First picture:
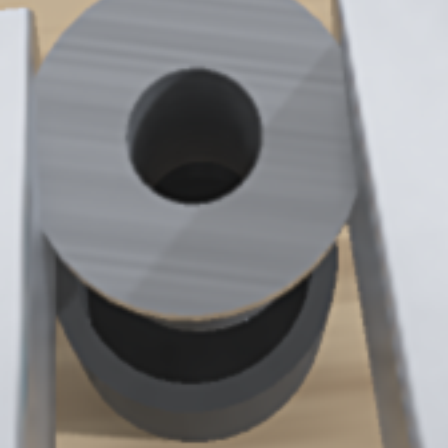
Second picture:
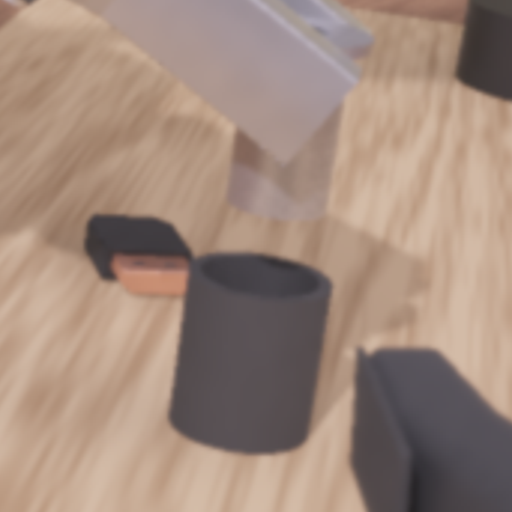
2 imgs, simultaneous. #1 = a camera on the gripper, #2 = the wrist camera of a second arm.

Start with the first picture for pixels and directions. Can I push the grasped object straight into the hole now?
Yes. It's lined up and straight, so guide it straight in.
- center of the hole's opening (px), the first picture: [194, 258]
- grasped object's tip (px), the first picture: [201, 219]
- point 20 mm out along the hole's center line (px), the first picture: [189, 210]
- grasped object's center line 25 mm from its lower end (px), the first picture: [195, 145]
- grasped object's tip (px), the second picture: [276, 204]
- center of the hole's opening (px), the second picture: [260, 275]
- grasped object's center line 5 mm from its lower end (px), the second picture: [280, 173]
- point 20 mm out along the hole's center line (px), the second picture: [279, 155]
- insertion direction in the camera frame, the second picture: [-0.12, 0.93, 0.34]
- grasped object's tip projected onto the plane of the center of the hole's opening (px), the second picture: [265, 278]
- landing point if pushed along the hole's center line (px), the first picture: [203, 247]
